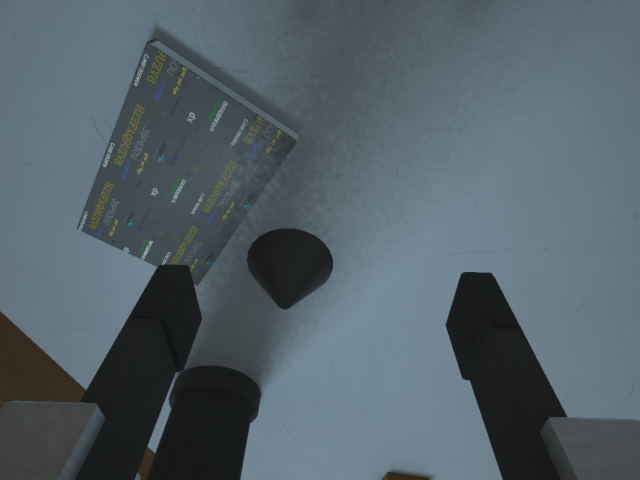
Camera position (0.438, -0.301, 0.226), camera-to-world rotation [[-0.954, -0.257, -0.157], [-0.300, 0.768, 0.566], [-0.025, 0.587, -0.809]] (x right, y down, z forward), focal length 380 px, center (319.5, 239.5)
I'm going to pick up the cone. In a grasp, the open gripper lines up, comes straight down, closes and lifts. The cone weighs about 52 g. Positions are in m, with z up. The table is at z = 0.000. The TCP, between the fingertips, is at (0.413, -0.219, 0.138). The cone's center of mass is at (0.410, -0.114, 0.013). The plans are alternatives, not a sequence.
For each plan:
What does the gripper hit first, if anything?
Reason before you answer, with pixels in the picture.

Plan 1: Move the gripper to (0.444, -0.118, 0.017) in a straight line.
Path of the gripper's tip: (323, 297) to (242, 263)
Height above the table: 0.138 m to 0.017 m
After 0.150 m, a finger hits the cone at (305, 278).
Answer: The cone

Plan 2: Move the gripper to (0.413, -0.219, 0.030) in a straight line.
Path of the gripper's tip: (323, 297) to (327, 158)
Height above the table: 0.138 m to 0.030 m
Nothing is in the way.
Answer: Nothing

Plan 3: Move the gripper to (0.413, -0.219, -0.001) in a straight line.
Path of the gripper's tip: (323, 297) to (327, 137)
Height above the table: 0.138 m to -0.001 m
After 0.126 m, a finger hits the notebook at (255, 125).
Answer: The notebook

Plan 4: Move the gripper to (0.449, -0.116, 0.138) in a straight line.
Path of the gripper's tip: (323, 297) to (182, 431)
Height above the table: 0.138 m to 0.138 m
Nothing is in the way.
Answer: Nothing

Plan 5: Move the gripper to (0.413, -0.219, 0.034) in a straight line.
Path of the gripper's tip: (323, 297) to (327, 161)
Height above the table: 0.138 m to 0.034 m
Nothing is in the way.
Answer: Nothing
